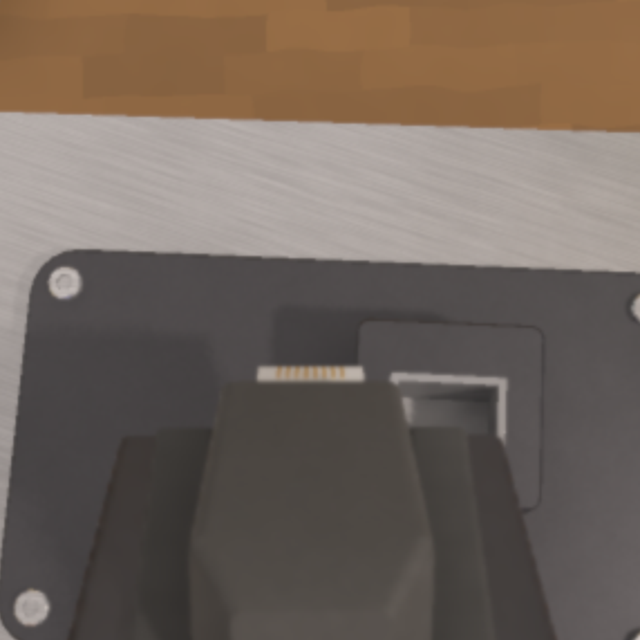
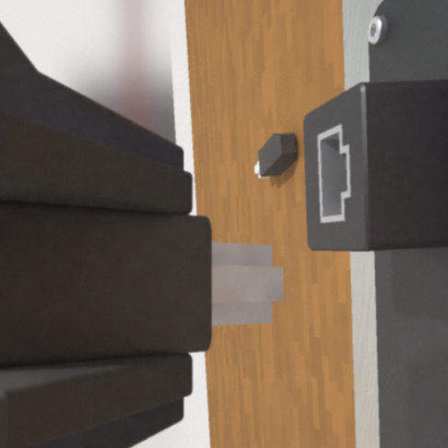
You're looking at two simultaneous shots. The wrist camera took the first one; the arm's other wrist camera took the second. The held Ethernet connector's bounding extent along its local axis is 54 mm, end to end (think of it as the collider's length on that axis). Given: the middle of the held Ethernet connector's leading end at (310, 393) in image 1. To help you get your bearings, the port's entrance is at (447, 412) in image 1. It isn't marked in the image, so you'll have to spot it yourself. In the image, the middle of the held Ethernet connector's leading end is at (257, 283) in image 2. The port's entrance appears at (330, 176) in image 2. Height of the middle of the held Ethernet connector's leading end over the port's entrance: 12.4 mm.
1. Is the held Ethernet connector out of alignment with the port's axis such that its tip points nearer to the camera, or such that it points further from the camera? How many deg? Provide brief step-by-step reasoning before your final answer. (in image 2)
If it were straight, the held Ethernet connector would be seen about 74° from end-on
It's seen about 45° from end-on
Its back end leans 74 - 45 = 29° nearer to the camera, so its tip points further from the camera
=> Further, 29°
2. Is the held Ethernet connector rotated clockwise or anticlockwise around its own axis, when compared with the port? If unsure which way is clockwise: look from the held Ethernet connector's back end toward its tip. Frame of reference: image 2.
Anticlockwise
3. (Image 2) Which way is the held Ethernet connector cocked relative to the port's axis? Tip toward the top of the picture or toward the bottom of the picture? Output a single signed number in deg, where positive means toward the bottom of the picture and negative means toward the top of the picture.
5
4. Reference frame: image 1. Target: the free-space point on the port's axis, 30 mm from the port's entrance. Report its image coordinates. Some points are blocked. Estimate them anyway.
(462, 372)
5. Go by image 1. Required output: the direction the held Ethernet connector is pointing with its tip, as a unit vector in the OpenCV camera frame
[0.01, -0.29, 0.96]
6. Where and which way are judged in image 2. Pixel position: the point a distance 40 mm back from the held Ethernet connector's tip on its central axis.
(11, 283)
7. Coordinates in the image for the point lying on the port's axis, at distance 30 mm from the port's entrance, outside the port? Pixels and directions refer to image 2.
(137, 185)
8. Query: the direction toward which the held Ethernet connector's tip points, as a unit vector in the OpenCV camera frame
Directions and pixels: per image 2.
[0.83, 0.00, 0.55]
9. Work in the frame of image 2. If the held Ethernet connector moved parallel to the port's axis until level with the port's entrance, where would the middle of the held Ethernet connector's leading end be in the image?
(335, 279)
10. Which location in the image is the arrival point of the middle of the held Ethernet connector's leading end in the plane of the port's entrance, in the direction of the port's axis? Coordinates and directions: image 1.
(316, 408)
